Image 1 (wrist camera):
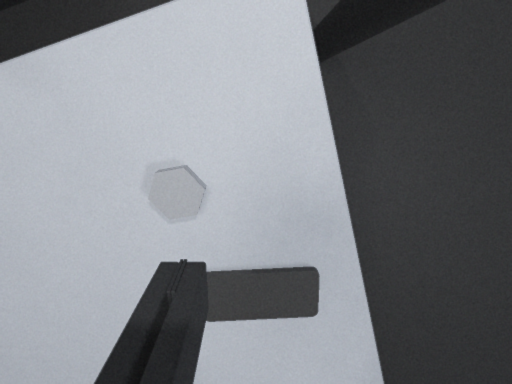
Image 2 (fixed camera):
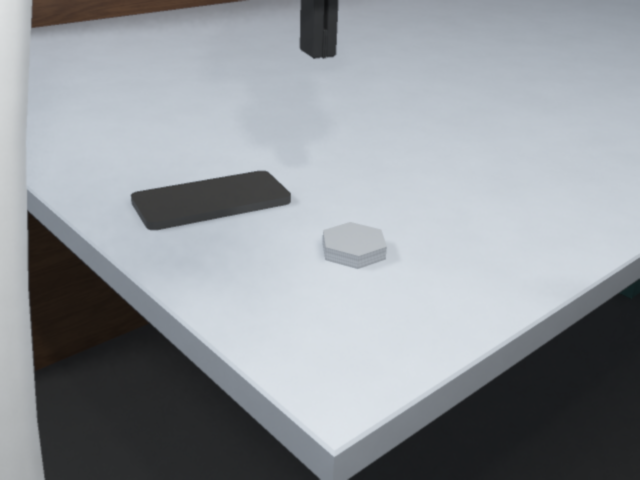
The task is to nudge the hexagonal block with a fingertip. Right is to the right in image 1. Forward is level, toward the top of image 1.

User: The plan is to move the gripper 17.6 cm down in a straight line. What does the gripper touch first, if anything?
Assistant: The table
